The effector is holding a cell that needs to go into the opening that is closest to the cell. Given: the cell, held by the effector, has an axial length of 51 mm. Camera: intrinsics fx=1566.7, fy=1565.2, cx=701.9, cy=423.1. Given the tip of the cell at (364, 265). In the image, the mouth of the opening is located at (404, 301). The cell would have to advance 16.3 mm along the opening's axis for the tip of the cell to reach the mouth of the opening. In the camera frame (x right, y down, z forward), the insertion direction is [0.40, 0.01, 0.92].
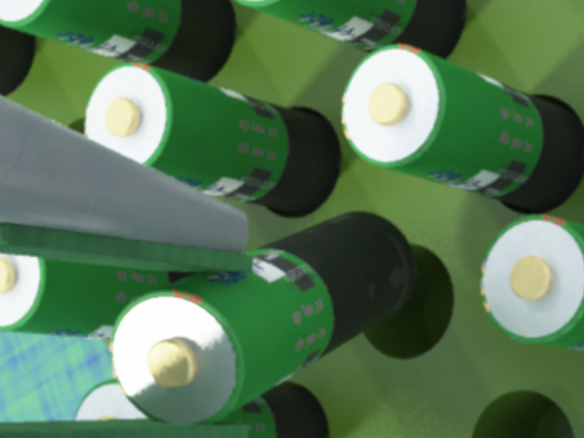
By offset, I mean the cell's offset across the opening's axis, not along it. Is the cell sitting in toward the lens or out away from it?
in
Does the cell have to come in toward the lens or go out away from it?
out
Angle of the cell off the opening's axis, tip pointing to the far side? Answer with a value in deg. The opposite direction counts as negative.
16
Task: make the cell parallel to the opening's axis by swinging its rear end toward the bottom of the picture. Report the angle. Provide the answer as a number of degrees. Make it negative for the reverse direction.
-15
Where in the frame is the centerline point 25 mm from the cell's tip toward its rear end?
(282, 307)
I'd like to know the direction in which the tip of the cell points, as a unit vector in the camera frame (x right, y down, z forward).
[0.17, -0.29, 0.94]
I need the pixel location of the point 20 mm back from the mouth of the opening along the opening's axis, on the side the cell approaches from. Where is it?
(314, 287)
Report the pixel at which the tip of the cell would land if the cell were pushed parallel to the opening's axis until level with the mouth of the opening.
(435, 278)
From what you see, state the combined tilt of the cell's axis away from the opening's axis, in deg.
22
